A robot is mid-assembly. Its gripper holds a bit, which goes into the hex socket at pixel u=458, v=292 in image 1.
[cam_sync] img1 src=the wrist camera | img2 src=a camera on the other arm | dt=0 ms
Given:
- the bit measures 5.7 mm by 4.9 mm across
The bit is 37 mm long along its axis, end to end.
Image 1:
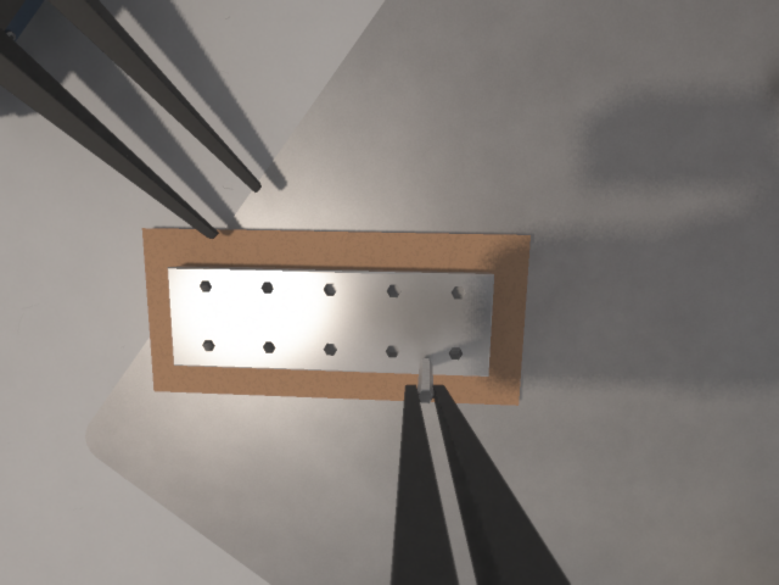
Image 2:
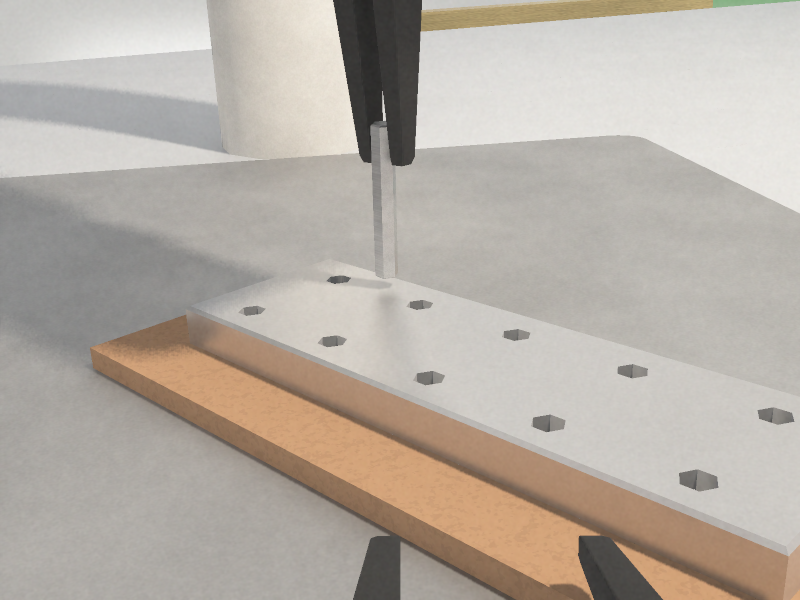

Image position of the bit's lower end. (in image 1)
[425, 363]
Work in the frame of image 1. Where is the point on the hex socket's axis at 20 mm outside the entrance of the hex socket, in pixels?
[465, 300]
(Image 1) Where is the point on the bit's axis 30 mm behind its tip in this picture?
[425, 389]
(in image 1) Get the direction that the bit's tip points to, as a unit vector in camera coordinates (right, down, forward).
[0.10, -0.10, 0.99]
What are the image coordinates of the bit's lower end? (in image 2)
[386, 275]
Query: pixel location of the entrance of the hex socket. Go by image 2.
[252, 310]
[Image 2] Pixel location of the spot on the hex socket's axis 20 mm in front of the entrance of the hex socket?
[243, 226]
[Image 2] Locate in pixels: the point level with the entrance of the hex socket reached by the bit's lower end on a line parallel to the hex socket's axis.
[387, 286]
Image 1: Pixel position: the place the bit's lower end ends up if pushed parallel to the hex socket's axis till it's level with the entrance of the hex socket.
[425, 361]
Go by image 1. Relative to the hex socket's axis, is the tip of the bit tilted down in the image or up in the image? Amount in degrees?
Down, 1.8 degrees
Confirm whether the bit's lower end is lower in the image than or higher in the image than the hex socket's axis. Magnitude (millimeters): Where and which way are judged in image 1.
Lower, 30.7 mm
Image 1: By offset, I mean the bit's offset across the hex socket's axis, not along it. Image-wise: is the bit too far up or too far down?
Too far down
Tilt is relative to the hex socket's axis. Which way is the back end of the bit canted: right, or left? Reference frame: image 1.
It's canted left.
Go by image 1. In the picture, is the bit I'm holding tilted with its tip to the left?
No
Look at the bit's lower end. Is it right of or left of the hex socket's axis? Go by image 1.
Left
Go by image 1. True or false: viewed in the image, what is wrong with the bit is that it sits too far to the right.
False
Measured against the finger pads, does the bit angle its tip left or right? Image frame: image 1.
Right
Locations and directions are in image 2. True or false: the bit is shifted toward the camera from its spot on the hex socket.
False
